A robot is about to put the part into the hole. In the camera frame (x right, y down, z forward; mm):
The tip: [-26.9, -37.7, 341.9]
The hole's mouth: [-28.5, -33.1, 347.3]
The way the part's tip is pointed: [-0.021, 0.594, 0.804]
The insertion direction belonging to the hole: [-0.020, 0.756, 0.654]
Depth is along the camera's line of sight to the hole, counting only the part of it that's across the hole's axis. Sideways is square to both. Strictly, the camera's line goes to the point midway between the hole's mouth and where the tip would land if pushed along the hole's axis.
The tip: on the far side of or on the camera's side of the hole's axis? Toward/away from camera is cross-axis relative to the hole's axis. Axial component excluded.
Camera's side
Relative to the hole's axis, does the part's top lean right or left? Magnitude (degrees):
Left, 1°
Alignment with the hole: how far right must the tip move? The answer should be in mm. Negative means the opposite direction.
-1
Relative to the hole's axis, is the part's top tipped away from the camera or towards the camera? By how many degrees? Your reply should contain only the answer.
Towards, 13°
